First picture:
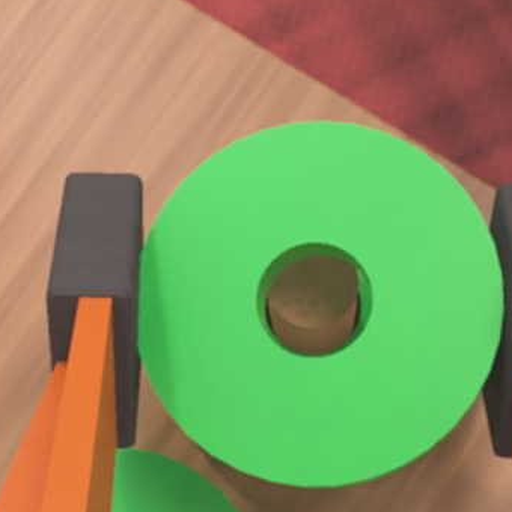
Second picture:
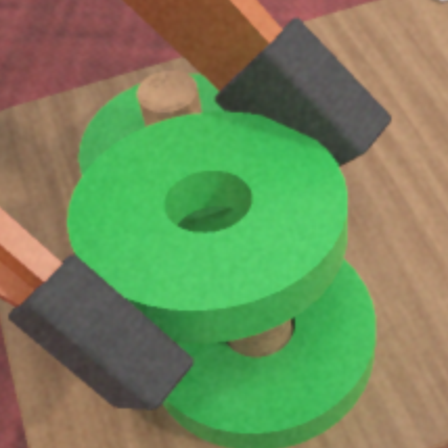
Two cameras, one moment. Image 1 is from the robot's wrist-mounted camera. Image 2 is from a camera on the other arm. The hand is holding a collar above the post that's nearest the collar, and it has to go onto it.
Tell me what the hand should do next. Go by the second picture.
Tilt the collar's rear end 5 deg to the near side, pivoting on its bottom. Shift the collar 4.1 mm right and 3.1 mm to the near side. Then guide it straight on.
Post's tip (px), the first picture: [312, 282]
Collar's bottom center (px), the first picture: [319, 310]
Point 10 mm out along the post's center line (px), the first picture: [312, 262]
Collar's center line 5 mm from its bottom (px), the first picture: [316, 303]
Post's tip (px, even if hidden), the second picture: [250, 278]
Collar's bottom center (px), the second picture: [214, 236]
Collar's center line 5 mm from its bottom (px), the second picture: [210, 212]
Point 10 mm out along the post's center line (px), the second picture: [243, 240]
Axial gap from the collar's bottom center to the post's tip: 8.2 mm
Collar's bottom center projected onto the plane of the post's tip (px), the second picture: [221, 268]
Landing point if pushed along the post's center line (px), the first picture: [319, 324]

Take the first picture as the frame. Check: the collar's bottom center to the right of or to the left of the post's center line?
Right

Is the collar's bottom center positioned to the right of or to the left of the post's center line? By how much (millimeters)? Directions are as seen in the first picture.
Right, 0.8 mm
